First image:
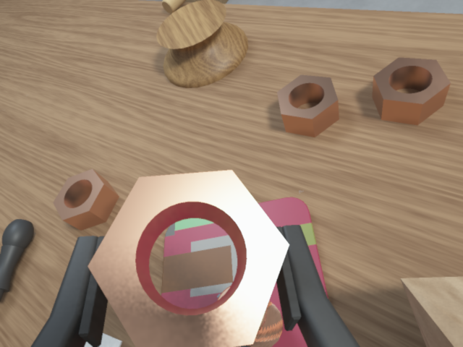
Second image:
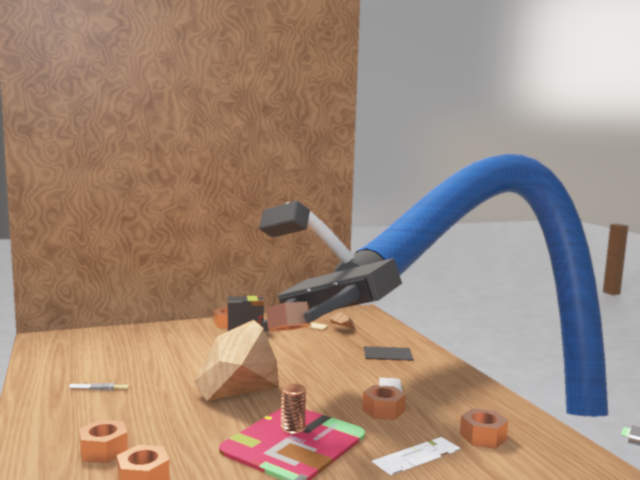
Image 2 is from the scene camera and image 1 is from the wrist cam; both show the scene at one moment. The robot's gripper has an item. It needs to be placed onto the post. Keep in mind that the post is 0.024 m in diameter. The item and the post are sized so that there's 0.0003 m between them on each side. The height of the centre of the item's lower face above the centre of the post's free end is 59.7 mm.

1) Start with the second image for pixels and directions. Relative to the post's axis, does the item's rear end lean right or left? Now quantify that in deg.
left, 8°

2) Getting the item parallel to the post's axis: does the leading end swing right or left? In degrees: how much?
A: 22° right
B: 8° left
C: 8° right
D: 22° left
B

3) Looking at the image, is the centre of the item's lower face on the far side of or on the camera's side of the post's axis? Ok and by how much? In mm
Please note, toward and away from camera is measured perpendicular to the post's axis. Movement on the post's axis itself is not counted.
far side, 0.7 mm

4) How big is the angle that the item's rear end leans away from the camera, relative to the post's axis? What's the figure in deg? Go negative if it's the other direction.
25

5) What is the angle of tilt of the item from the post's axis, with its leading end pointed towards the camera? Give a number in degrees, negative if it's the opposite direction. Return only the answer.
25

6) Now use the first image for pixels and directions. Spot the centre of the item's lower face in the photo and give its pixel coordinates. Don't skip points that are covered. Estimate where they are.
(193, 261)

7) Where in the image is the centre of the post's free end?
(239, 310)

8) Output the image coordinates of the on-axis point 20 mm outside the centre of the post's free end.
(224, 300)

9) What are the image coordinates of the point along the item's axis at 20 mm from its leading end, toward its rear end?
(192, 255)

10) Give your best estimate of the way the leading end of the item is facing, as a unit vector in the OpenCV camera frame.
[-0.09, 0.33, 0.94]

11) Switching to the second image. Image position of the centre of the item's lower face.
(290, 327)

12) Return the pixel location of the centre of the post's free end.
(294, 388)

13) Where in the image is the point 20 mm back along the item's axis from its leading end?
(287, 306)

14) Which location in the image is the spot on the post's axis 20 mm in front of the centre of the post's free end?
(294, 368)

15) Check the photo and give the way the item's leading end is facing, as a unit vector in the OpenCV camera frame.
[0.13, 0.96, -0.25]

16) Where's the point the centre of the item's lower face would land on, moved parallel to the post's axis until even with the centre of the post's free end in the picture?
(289, 387)

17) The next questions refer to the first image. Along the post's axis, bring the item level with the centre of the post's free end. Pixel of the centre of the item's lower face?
(248, 303)

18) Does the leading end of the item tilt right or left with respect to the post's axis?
left

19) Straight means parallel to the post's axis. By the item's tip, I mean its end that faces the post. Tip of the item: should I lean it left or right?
Right.
